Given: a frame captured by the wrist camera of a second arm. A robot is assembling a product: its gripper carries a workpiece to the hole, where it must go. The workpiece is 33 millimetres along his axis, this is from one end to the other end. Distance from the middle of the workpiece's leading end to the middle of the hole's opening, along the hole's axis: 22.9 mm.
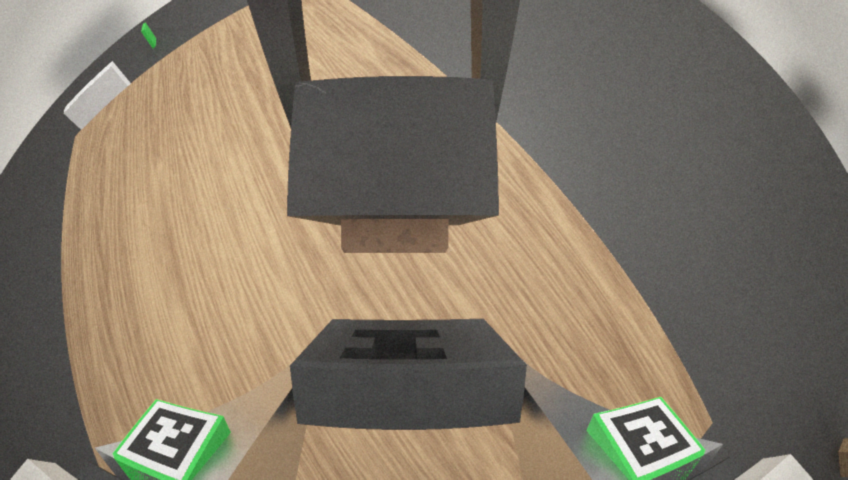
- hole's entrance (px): (394, 342)
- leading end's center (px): (396, 251)
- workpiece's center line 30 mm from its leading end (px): (396, 130)
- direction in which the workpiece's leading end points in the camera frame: [0.00, 1.00, 0.03]
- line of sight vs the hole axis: 72 degrees
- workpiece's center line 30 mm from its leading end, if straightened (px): (396, 130)
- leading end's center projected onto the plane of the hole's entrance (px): (396, 342)

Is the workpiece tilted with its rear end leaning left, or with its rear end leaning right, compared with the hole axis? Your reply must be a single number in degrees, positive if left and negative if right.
0

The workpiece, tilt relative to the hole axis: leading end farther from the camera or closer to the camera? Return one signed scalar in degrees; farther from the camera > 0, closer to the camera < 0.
0

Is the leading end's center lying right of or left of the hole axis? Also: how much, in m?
right, 0.001 m

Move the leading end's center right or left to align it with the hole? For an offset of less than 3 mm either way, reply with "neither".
neither

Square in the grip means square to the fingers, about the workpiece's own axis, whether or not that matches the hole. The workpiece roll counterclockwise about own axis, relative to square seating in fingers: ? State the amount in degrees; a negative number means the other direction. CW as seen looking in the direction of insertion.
0

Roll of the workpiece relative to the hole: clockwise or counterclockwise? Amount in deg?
0 degrees

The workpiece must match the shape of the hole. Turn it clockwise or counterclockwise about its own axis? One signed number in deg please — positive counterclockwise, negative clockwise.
0

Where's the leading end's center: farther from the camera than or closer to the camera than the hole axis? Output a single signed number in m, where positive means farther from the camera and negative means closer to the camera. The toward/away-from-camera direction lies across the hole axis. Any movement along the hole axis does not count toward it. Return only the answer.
0.000
